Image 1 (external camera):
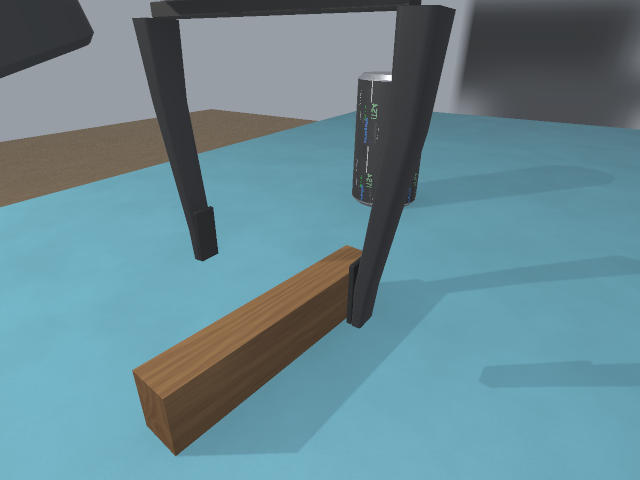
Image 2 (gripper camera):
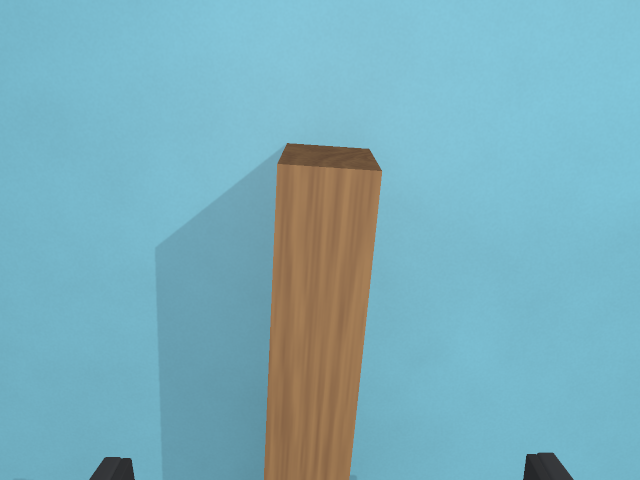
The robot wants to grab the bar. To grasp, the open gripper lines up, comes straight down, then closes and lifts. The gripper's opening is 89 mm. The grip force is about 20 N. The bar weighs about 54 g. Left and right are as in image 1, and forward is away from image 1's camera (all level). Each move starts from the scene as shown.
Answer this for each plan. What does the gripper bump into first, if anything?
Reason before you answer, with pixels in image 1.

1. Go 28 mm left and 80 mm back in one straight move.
Path of the gripper's tip: (273, 283) to (154, 424)
Height above the table: 38 mm to 38 mm
Nothing is in the way.
Answer: Nothing

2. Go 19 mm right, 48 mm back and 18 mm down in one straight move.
Path of the gripper's tip: (273, 283) to (310, 388)
Height above the table: 38 mm to 20 mm
After 47 mm, a finger hits the bar at (216, 321).
Answer: The bar
